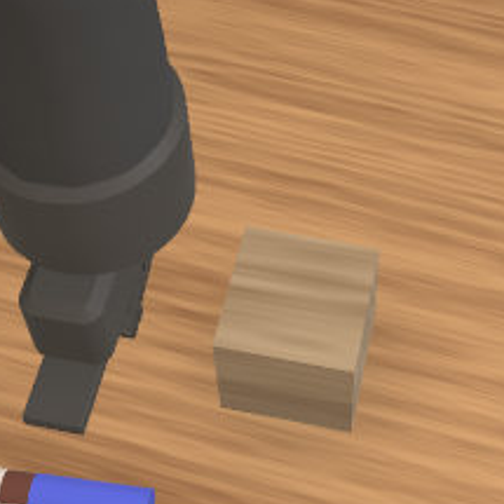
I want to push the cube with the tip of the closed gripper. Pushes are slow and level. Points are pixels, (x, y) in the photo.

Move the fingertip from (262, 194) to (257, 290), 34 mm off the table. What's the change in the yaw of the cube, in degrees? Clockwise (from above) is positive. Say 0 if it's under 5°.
-26

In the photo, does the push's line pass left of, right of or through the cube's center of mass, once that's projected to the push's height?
Left of it

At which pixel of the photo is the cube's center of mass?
(298, 329)

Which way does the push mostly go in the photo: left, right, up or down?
down
